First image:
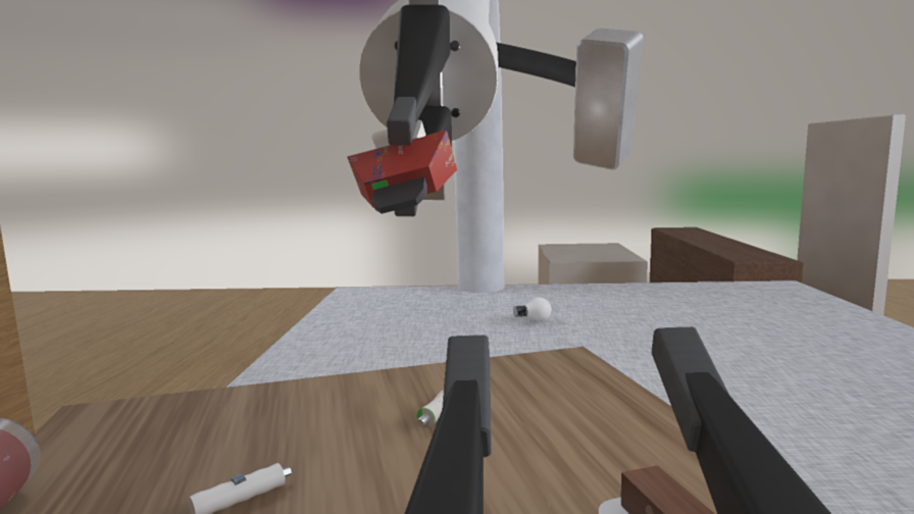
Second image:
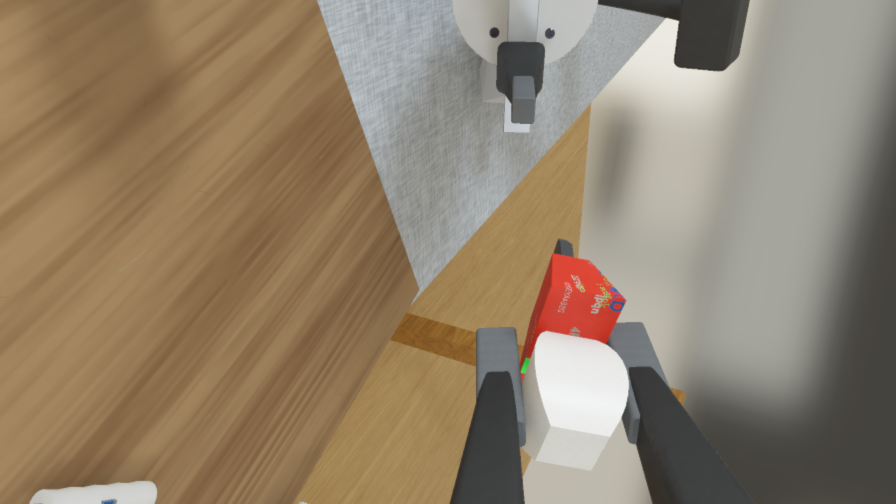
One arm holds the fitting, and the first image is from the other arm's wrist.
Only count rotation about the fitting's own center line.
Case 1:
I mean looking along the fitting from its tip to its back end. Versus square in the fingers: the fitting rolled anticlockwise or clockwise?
Anticlockwise

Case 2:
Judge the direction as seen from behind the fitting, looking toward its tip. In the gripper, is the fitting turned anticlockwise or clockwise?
Clockwise

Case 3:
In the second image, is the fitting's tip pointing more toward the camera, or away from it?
Away

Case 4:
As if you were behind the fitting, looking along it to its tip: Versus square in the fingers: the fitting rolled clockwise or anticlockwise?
Clockwise

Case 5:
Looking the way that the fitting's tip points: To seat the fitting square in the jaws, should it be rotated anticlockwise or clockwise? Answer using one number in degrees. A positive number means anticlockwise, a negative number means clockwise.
14
